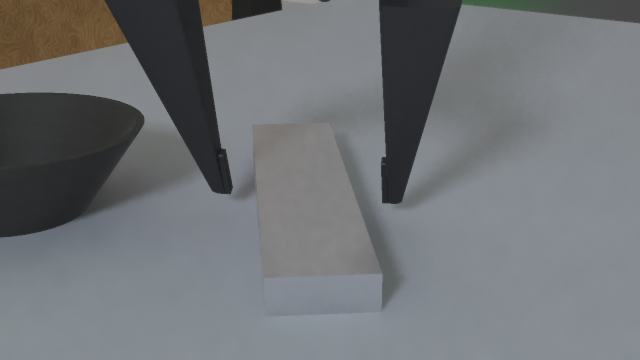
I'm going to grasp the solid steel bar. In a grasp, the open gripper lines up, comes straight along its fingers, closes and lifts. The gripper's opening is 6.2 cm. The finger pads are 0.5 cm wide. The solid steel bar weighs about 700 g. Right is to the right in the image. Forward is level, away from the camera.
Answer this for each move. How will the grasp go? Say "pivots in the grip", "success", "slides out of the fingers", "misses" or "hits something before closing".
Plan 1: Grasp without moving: success
